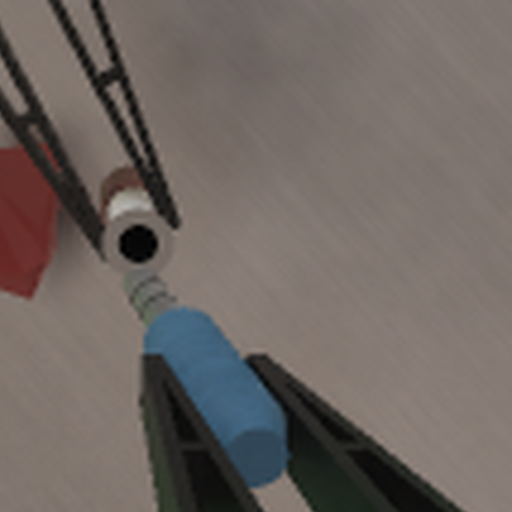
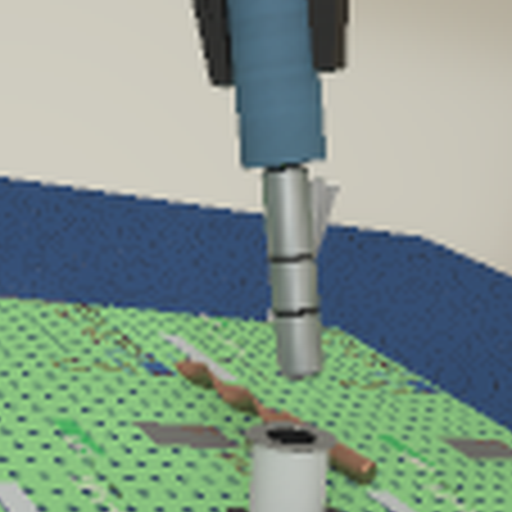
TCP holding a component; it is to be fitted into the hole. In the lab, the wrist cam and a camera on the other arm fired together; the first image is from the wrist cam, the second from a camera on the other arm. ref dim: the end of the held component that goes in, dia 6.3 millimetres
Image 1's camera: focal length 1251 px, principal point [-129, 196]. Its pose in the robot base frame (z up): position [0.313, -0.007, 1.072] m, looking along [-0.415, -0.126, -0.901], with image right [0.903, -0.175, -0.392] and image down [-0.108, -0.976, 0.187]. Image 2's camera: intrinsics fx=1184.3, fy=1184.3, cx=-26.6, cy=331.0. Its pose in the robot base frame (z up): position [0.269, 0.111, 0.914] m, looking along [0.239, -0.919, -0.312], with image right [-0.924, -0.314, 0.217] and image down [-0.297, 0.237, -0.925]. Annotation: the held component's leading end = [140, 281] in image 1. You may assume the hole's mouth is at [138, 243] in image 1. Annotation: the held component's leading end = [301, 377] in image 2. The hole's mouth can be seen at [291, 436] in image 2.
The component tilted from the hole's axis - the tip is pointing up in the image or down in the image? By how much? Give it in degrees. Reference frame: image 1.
up, 5 deg
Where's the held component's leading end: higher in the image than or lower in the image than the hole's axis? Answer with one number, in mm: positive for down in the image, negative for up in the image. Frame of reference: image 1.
5.1
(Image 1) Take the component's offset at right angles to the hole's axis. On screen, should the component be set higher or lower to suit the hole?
higher
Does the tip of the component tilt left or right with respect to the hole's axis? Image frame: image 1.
left
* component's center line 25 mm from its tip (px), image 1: [173, 332]
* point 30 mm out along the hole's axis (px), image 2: [306, 223]
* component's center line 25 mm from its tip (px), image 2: [287, 200]
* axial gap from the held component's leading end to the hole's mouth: 7.3 mm
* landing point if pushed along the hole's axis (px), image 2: [298, 426]
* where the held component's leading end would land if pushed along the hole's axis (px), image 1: [138, 272]
